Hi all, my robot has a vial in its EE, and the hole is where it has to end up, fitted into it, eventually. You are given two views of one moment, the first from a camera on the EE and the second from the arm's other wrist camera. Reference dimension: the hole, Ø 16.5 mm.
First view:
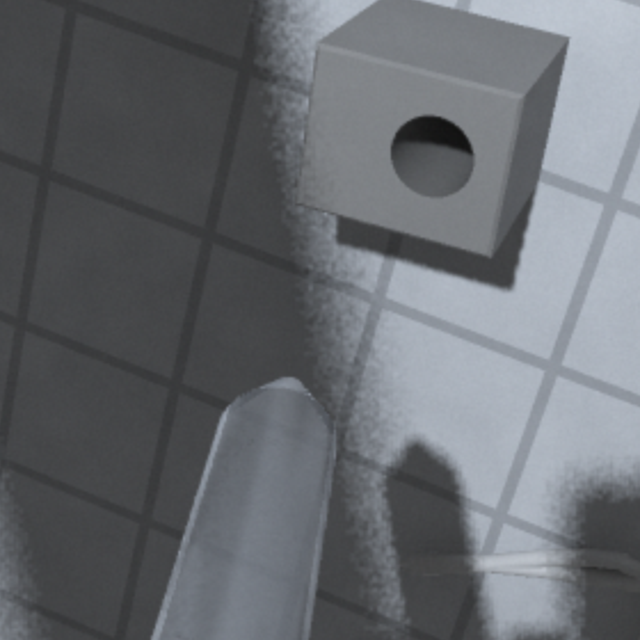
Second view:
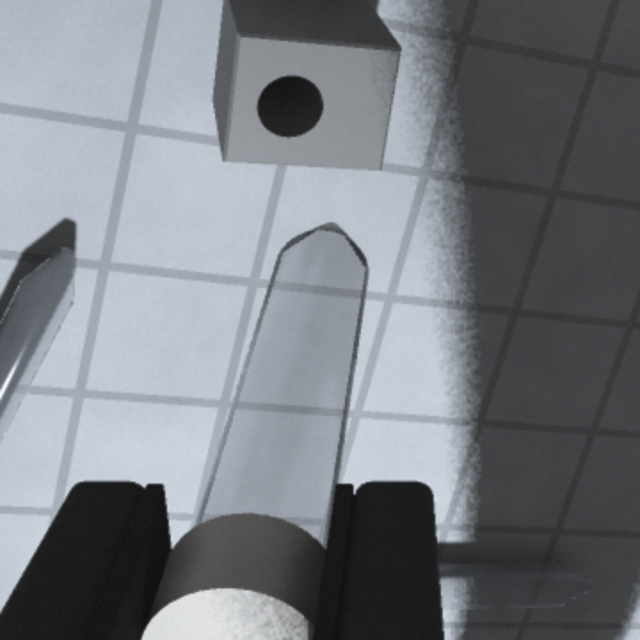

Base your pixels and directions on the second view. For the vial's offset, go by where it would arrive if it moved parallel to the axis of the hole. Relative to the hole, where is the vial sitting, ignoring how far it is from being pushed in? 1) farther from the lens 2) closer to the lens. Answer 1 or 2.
2
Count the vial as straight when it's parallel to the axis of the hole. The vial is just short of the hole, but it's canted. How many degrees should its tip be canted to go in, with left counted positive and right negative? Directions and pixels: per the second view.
+15°
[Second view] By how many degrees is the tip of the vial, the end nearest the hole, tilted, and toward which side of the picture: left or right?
15° to the right
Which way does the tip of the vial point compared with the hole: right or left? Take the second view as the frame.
Right
